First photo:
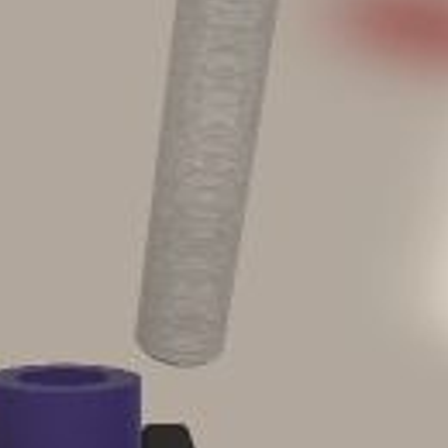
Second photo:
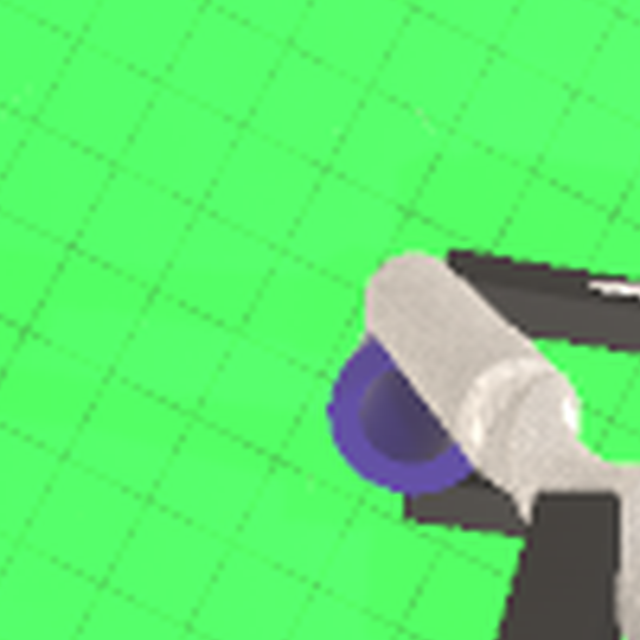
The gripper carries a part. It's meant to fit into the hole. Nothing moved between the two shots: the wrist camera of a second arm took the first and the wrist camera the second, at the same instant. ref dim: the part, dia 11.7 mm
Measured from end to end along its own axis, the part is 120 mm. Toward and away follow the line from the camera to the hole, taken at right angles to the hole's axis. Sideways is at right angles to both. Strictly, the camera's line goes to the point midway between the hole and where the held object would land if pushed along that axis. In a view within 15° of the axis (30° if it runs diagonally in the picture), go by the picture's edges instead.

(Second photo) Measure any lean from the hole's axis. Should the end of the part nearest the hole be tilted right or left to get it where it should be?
right
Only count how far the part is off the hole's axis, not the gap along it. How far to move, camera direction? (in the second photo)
14 mm away from the camera.
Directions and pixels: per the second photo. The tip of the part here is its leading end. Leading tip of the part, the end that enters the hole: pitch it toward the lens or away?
Toward the lens
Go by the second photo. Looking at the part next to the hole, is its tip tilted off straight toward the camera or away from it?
Its tip is tilted off away from the camera.
